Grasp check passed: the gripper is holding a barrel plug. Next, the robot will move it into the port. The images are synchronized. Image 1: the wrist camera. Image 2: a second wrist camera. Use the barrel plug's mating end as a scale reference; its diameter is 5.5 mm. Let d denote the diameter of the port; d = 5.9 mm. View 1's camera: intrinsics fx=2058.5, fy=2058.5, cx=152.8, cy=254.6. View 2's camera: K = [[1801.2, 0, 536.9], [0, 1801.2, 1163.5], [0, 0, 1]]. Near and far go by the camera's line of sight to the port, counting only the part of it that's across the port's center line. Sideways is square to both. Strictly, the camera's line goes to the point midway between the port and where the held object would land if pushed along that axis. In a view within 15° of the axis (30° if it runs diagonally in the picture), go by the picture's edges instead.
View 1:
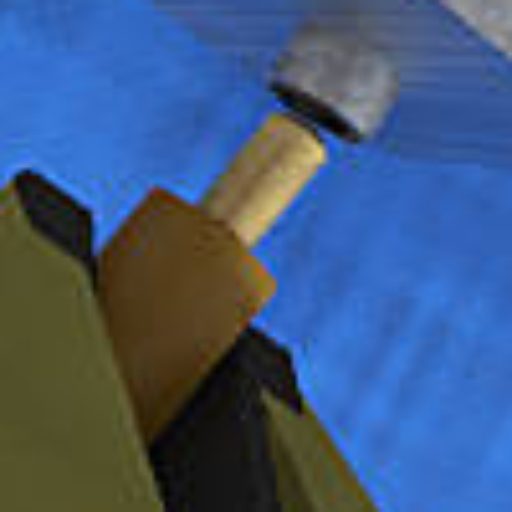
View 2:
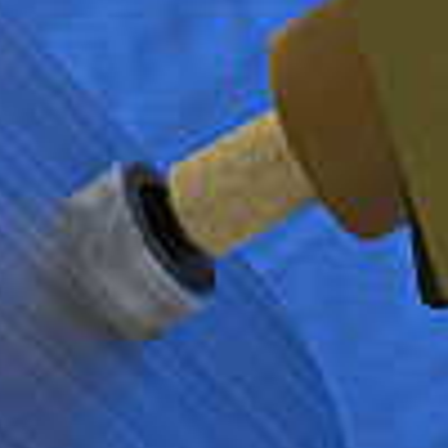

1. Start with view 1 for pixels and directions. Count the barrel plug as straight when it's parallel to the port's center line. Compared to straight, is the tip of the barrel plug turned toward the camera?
No
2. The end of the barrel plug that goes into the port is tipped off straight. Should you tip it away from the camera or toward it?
toward
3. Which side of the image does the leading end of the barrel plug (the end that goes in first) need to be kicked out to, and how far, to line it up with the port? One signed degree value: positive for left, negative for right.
7°
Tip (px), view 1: (305, 128)
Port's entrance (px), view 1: (315, 112)
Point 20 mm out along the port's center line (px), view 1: (173, 335)
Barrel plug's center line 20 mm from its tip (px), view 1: (137, 332)
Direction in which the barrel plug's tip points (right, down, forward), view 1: [0.63, -0.76, 0.16]
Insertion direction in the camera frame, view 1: [0.54, -0.83, 0.11]
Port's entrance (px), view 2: (171, 229)
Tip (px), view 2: (188, 216)
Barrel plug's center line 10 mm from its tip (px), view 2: (318, 143)
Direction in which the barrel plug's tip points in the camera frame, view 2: [-0.86, 0.18, 0.47]
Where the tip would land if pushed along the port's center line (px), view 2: (169, 229)
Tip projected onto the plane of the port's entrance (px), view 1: (315, 112)
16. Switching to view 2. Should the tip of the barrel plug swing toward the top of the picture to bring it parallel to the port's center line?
No
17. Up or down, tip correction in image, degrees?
Down 4°
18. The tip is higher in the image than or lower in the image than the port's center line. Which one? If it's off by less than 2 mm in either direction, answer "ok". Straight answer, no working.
ok
